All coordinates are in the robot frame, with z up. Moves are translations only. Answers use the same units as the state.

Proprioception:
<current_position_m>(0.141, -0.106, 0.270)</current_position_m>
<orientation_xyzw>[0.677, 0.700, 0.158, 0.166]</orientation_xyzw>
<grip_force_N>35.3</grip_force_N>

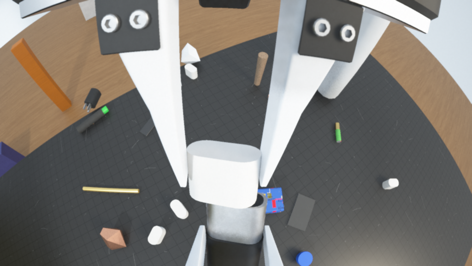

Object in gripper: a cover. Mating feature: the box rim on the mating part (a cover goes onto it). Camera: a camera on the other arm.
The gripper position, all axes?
(0.141, -0.106, 0.270)
